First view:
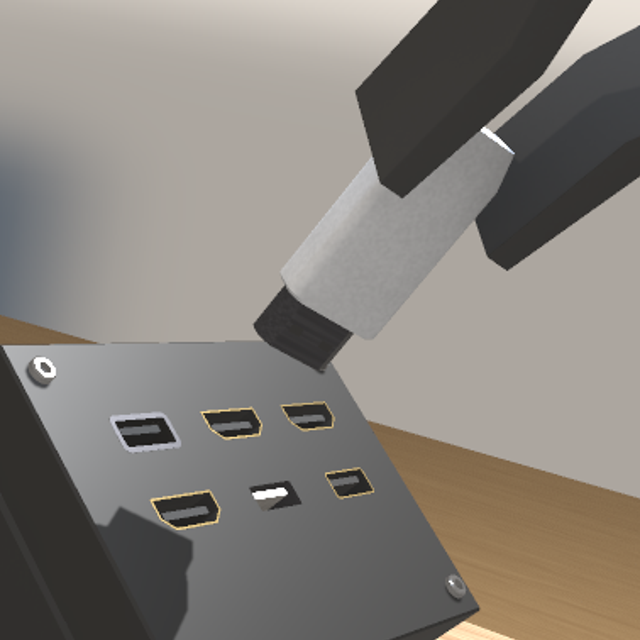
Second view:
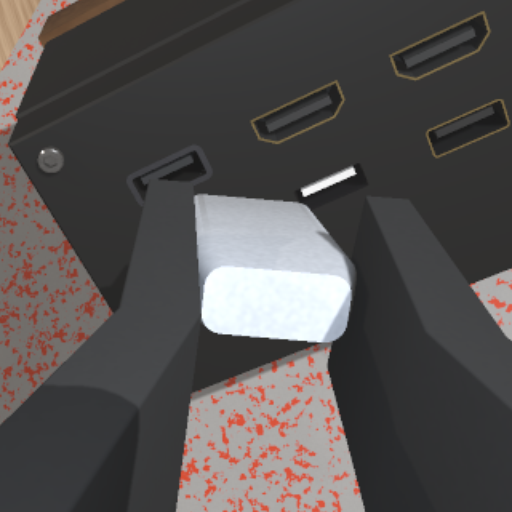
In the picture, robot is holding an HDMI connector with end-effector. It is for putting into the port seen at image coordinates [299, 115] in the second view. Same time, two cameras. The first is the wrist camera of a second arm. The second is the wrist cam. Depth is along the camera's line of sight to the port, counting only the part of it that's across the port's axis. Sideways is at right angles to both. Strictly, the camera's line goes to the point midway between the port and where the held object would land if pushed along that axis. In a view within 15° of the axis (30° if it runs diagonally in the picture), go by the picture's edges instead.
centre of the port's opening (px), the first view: (234, 423)
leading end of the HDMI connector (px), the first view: (289, 351)
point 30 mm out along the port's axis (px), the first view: (357, 321)
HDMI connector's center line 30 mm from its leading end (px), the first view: (411, 202)
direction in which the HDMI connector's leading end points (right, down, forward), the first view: [-0.60, 0.73, 0.32]
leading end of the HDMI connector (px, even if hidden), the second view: (240, 215)
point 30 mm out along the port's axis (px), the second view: (326, 190)
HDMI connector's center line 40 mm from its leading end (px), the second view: (270, 291)
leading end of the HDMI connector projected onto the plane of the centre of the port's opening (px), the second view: (231, 155)
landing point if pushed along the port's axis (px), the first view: (192, 434)
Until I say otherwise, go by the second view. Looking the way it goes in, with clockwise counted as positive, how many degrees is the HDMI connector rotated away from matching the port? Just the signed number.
+31
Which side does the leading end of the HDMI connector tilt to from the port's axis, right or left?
left
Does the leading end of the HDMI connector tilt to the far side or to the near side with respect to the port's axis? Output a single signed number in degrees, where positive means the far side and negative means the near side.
14
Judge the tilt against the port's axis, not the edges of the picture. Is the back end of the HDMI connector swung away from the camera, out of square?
No
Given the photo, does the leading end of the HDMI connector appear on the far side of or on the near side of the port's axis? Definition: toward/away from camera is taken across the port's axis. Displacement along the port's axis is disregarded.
far side
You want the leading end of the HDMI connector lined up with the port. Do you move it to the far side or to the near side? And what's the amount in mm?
near side, 3.4 mm
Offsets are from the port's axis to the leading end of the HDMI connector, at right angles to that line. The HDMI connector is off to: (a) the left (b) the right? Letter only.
a
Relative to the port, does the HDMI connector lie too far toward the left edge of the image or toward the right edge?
It lies too far toward the left edge.
